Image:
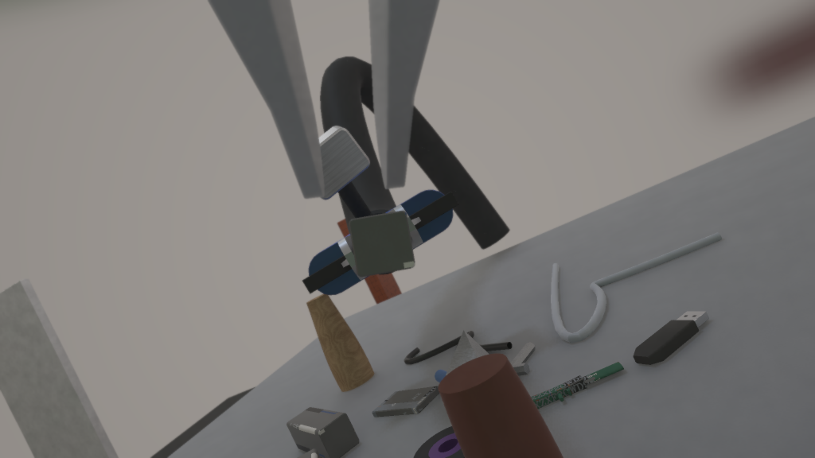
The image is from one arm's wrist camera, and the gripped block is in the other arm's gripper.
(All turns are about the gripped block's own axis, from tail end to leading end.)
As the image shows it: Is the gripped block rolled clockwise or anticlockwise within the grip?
Clockwise
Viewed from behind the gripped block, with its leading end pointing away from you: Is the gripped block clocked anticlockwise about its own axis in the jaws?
Yes
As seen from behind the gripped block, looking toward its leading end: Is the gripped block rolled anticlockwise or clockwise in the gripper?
Anticlockwise
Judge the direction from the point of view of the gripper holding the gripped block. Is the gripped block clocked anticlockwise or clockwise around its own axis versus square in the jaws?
Anticlockwise
